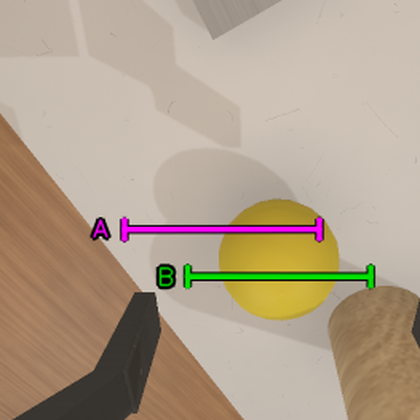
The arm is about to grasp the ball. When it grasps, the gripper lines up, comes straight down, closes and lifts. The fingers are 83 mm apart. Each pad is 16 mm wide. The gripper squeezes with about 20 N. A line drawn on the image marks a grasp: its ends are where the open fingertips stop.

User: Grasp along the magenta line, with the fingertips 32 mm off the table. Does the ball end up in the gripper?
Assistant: No
